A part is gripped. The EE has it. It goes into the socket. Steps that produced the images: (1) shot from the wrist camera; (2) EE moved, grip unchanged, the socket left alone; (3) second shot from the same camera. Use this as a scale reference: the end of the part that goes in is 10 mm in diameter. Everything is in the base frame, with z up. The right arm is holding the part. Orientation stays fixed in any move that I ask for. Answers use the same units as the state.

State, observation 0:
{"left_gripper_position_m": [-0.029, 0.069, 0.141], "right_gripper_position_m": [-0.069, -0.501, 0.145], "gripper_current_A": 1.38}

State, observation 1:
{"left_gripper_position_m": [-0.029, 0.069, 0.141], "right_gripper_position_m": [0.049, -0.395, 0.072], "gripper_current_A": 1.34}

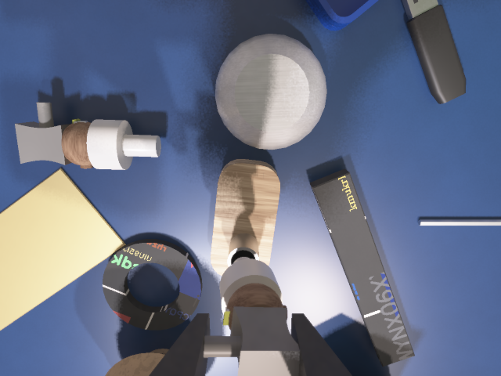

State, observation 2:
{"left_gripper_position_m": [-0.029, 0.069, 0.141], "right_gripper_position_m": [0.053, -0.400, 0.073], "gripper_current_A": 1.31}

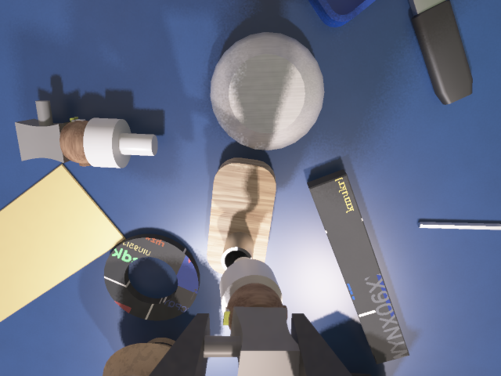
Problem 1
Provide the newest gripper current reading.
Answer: 1.31 A
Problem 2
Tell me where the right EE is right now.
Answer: [0.053, -0.400, 0.073]
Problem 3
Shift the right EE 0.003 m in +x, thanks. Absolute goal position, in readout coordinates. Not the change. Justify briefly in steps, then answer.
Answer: Now at [0.053, -0.400, 0.073]
Move by [0.003, 0.000, 0.000]
x: 0.053 + 0.003 = 0.056
y: -0.400 + 0.000 = -0.400
z: 0.073 + 0.000 = 0.073
Answer: [0.056, -0.400, 0.073]
